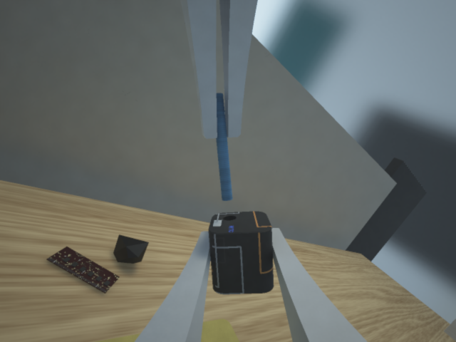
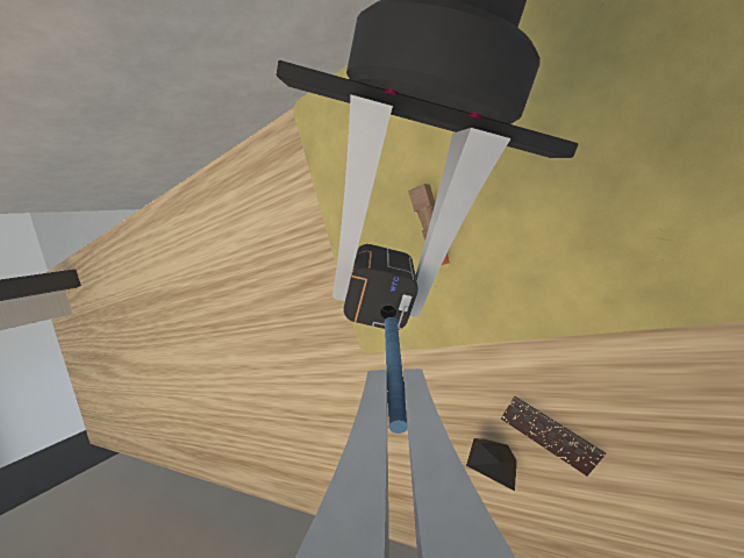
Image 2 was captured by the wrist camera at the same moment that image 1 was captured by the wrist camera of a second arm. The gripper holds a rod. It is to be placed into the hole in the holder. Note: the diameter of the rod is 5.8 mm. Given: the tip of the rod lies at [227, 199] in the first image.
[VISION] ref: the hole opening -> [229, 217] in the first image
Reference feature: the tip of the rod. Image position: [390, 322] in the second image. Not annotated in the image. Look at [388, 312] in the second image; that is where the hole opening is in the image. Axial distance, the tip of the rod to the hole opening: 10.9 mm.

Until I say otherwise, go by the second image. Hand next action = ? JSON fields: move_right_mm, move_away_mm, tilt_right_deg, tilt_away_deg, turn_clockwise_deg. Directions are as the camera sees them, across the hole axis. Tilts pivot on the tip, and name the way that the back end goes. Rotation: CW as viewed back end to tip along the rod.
{"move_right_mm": -1.0, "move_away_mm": 1.5, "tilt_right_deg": -1, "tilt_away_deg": -2, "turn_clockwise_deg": 0}
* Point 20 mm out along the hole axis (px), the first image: [227, 182]
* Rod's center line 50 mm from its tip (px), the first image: [218, 103]
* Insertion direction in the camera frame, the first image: [0.06, 0.99, 0.14]
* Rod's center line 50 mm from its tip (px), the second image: [397, 414]
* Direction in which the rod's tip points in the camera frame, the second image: [0.01, -0.47, 0.88]
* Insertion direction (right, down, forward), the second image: [0.03, -0.43, 0.90]
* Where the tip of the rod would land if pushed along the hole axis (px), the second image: [390, 309]
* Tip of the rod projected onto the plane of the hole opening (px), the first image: [228, 218]
